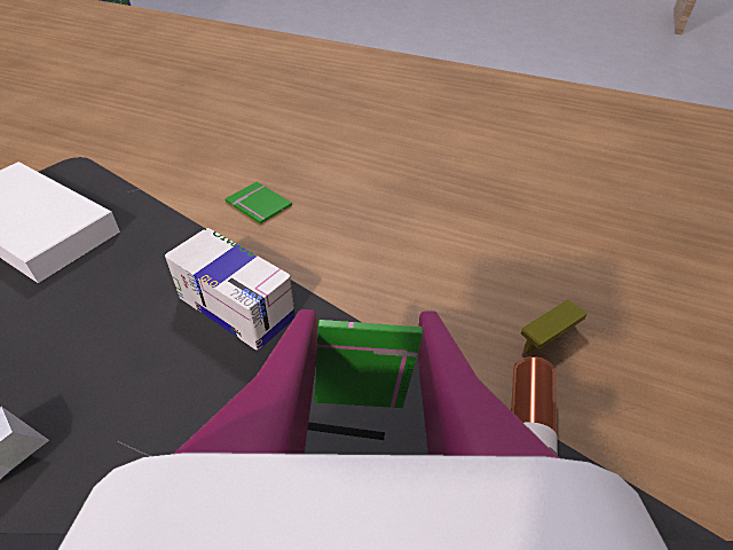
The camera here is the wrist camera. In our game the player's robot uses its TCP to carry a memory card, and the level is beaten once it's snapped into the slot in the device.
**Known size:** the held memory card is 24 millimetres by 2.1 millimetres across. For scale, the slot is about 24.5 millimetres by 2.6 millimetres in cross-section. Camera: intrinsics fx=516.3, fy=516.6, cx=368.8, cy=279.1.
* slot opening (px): (342, 430)
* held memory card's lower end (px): (358, 402)
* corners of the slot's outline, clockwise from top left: (301, 421), (384, 432), (383, 440), (299, 428)
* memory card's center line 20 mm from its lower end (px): (365, 357)
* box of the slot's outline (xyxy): [299, 421, 384, 440]
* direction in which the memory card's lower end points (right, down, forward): [-0.10, 0.71, 0.70]
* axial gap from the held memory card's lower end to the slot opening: 13.7 mm
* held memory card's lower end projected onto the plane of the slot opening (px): (358, 428)
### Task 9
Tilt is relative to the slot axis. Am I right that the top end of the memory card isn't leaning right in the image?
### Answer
No
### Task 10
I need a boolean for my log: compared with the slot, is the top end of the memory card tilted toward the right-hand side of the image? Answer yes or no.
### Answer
yes
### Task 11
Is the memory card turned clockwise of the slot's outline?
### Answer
No.
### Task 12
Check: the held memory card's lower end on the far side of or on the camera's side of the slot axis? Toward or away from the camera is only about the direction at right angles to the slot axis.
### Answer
far side
